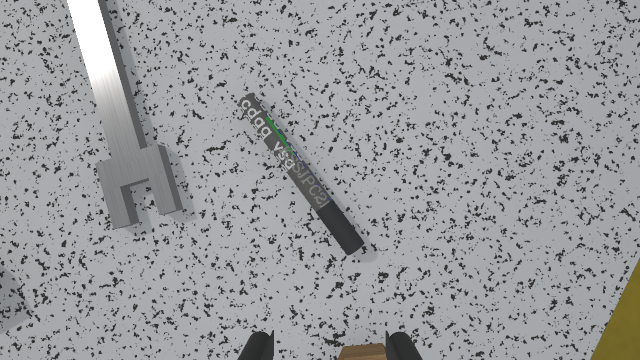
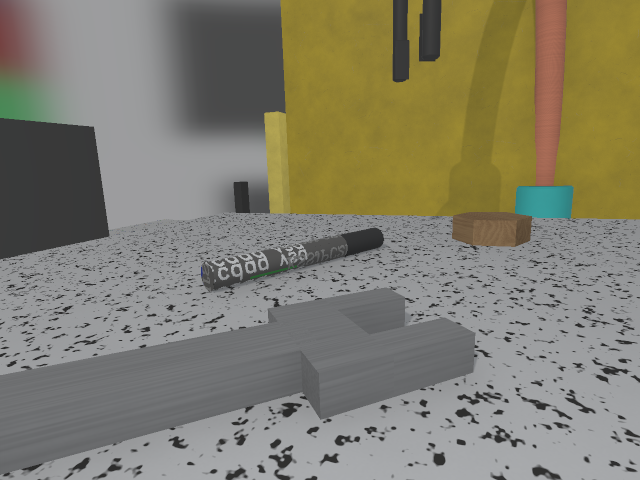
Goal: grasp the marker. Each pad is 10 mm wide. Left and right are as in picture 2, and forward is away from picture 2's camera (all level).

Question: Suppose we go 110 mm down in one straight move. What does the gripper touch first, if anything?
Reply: Nothing
